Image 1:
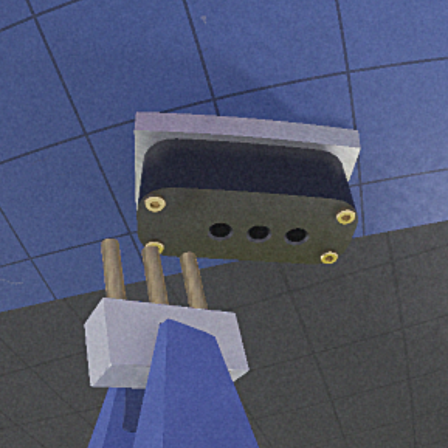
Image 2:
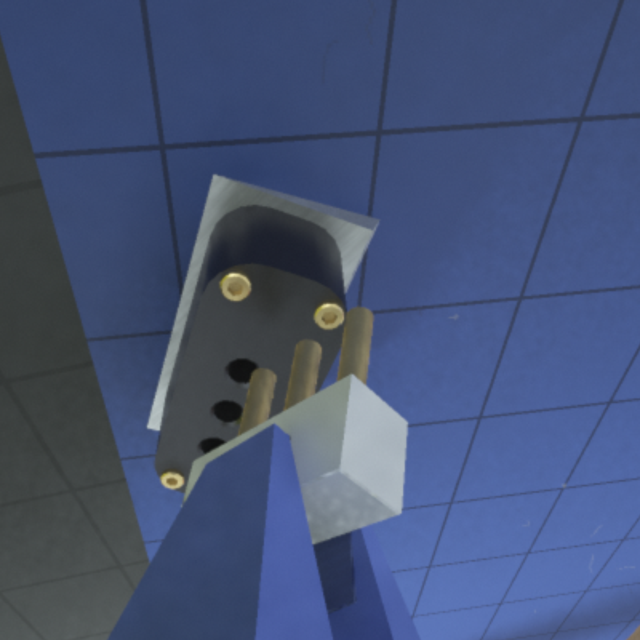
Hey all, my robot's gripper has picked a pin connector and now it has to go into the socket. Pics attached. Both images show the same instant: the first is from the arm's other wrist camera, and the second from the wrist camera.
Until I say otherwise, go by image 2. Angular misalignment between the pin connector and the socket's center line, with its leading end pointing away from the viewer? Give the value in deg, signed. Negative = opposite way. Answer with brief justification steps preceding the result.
Leading end at [308, 349]
20 mm back along its center line: [293, 436]
If it were straight, that would be at [312, 424]
The difference has a component of 14.8 px away from the viewer
At about 4.54 px/mm, that's 14.8 / 4.54 = 3.3 mm
Its rear end leans asin(3.3 / 20) = 9° that way, so its leading end points toward the viewer
Final answer: -9
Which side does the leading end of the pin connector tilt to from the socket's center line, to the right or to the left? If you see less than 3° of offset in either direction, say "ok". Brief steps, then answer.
Leading end at [308, 349]
20 mm back along its center line: [293, 436]
If it were straight, that would be at [312, 424]
The difference has a component of 17.3 px to the left
At about 6.1 px/mm, that's 17.3 / 6.1 = 2.8 mm
Its rear end leans asin(2.8 / 20) = 8° that way, so its leading end points to the right
Final answer: right
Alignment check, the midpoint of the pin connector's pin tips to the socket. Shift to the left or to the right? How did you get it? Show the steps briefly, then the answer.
Leading end at [308, 349], socket at [227, 413]
Gap along the axis ≈ 14.8 mm
Pushed straight in, it lands at [306, 303]
Its miss has a component of 75.7 px to the right
Scale that way ≈ 4.73 px/mm
Offset = 75.7 / 4.73 = 16.0 mm
Final answer: left
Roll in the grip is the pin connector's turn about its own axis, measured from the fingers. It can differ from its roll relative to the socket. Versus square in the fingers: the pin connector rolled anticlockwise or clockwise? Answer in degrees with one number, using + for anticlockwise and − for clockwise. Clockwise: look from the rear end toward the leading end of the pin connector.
6
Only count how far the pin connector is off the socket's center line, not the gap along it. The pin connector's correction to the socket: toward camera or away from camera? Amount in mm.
Away from camera, 29.1 mm.
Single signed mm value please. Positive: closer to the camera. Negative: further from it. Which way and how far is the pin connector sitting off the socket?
29.1
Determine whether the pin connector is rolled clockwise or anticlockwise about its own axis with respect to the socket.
clockwise
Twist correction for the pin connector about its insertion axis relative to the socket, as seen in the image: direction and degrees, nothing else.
counterclockwise 26°
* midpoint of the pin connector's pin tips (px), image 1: [150, 250]
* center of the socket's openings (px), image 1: [258, 234]
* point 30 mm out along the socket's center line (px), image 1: [266, 315]
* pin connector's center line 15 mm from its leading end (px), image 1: [158, 297]
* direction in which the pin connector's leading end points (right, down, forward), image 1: [-0.18, -0.86, 0.48]
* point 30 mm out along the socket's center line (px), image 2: [219, 514]
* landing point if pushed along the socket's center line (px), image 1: [153, 212]
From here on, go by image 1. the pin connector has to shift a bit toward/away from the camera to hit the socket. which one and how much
away, 9.9 mm
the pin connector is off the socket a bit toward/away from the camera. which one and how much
toward, 9.9 mm
